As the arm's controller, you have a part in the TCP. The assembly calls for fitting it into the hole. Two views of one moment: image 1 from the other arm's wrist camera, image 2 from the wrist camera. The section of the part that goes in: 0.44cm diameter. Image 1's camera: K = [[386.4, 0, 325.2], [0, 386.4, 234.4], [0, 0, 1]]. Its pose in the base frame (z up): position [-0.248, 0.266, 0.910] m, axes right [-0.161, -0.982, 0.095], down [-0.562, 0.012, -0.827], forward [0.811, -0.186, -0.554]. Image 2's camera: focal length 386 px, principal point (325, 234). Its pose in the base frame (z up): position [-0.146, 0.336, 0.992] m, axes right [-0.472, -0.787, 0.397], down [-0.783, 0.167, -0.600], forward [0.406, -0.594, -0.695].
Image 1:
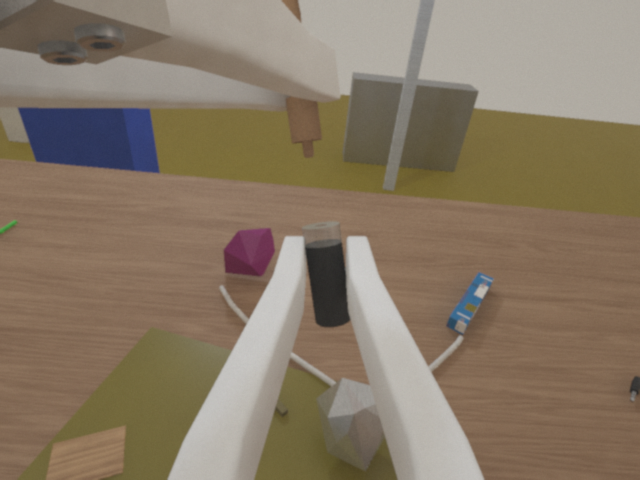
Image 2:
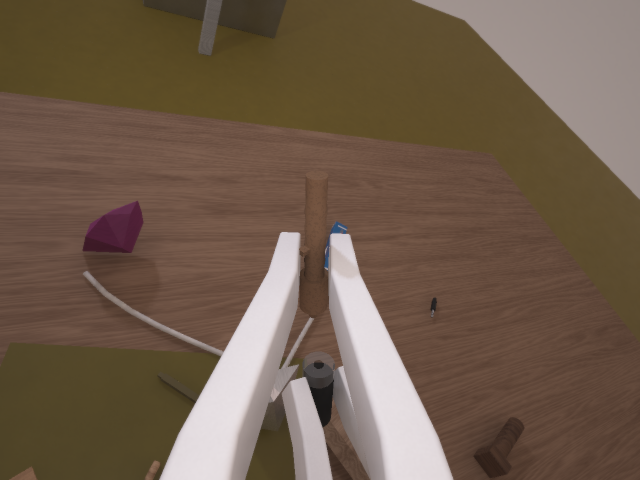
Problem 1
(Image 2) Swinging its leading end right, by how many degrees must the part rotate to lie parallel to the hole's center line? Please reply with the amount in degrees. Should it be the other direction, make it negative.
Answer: 0
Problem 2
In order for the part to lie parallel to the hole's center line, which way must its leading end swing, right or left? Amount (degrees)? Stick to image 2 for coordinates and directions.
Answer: 0°
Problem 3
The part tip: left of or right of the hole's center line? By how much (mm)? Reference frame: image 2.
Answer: Left, 3 mm
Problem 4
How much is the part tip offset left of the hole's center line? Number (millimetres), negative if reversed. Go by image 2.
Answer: 3
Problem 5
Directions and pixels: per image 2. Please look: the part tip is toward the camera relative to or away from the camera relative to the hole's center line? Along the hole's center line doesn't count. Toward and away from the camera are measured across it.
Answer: Away
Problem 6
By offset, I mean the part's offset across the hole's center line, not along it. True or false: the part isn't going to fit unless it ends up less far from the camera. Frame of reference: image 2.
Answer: True
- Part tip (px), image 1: (309, 157)
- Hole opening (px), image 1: (320, 225)
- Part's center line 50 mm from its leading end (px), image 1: (291, 26)
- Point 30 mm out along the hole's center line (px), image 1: (310, 150)
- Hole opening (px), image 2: (318, 364)
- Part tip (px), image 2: (313, 315)
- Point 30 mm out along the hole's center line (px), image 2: (320, 318)
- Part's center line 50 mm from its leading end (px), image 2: (315, 219)
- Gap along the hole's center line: 27 mm
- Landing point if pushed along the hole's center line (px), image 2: (312, 356)
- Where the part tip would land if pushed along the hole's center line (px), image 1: (318, 223)
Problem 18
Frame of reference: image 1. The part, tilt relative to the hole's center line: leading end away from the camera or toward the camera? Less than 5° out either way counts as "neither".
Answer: neither
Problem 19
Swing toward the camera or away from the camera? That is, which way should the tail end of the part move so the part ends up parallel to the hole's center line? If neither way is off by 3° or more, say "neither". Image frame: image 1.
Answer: neither
